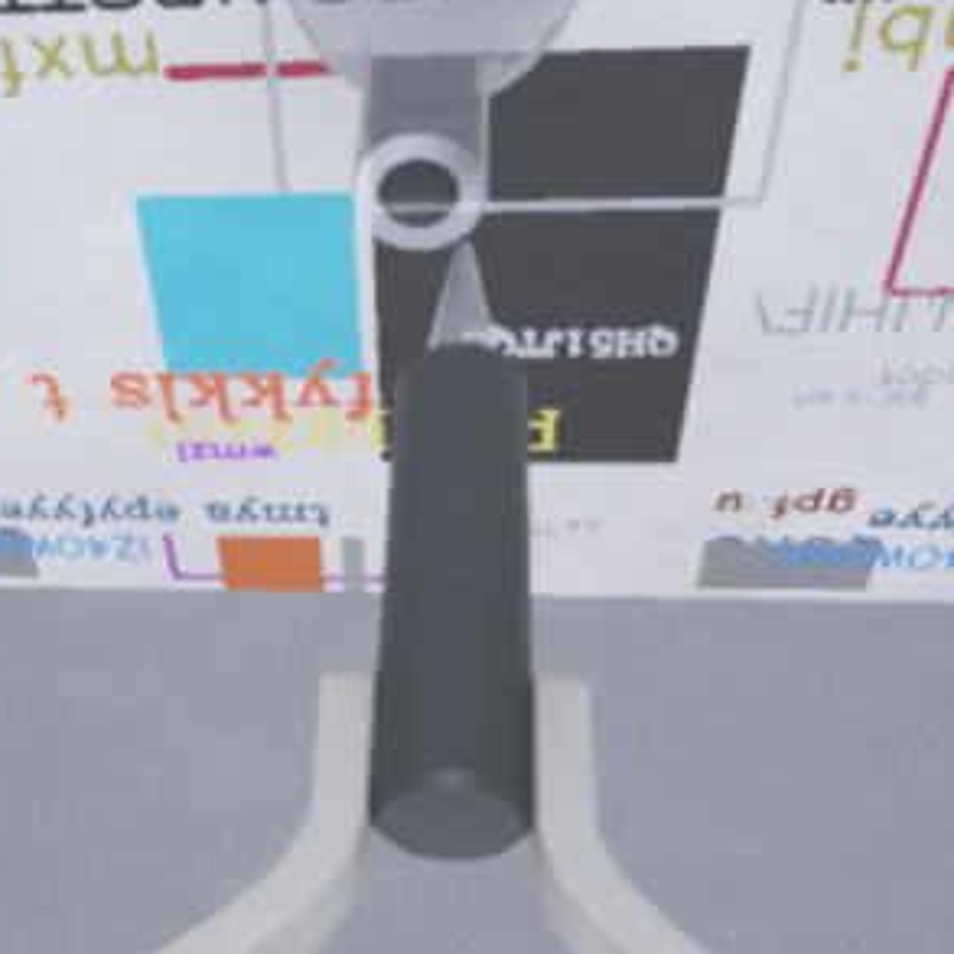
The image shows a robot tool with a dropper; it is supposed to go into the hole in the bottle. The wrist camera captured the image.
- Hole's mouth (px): [418, 193]
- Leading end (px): [464, 248]
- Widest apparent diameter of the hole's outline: 82 px
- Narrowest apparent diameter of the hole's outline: 70 px
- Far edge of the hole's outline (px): [417, 228]
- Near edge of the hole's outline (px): [419, 158]
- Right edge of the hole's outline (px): [459, 194]
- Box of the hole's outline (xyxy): [377, 158, 459, 228]
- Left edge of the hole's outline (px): [377, 193]
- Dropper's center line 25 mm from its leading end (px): [461, 380]
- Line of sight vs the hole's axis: 35 deg
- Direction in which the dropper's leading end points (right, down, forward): [0.10, -0.79, 0.61]
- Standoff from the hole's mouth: 8.4 mm
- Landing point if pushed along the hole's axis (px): [465, 209]

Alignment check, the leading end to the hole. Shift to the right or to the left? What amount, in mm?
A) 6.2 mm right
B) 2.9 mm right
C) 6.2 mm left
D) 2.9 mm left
C

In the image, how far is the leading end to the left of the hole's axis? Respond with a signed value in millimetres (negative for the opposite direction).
-6.2

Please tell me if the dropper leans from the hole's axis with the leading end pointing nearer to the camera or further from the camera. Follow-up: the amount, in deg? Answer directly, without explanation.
0 deg

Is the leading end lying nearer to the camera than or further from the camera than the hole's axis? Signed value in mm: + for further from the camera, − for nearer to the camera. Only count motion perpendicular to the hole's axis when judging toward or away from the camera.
2.3
